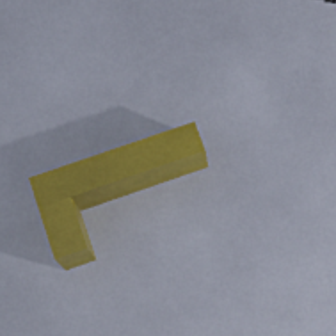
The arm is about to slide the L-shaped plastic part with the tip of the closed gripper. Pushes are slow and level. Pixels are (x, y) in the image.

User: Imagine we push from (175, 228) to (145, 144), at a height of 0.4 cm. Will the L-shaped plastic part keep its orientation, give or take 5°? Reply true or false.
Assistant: false
